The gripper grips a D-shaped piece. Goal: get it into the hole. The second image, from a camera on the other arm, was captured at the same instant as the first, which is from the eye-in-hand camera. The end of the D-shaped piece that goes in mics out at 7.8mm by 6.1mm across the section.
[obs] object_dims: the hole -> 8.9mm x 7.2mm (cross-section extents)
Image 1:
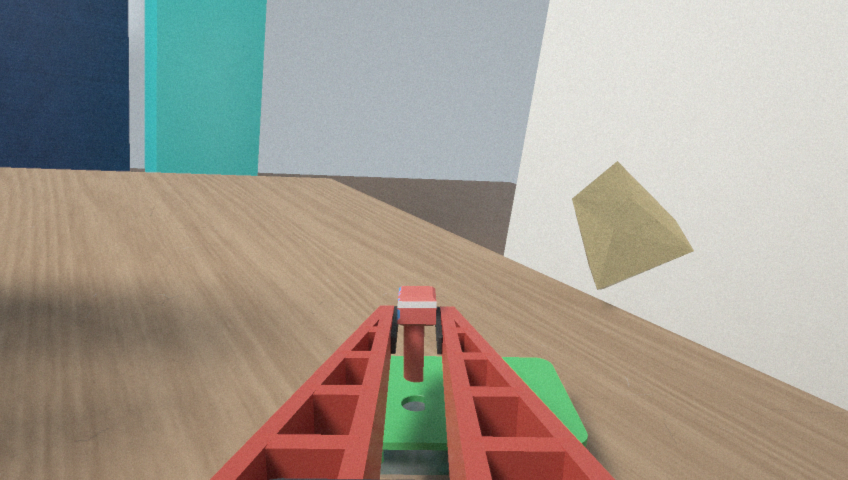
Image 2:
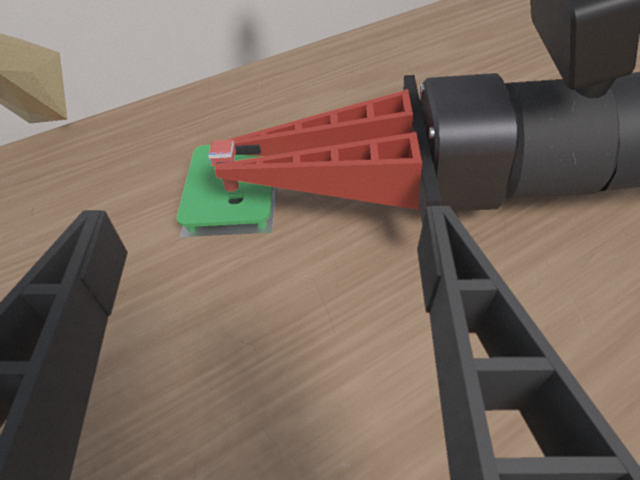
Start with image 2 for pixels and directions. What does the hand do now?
It's lined up and straight, so push it straight in.
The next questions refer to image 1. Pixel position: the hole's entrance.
x=415, y=402
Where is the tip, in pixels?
x=416, y=375
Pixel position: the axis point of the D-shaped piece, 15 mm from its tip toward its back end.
x=416, y=330
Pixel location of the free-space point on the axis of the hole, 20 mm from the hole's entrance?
x=416, y=343
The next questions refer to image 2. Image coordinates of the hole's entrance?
x=235, y=198
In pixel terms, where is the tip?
x=231, y=186
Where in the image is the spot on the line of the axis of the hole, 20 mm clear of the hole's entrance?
x=227, y=171
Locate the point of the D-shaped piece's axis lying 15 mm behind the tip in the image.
x=225, y=164
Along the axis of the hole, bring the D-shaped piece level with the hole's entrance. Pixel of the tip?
x=235, y=198
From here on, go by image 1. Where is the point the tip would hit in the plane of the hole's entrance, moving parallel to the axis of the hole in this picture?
x=415, y=402
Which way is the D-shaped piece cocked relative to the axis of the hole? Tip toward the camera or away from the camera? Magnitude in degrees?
0 deg
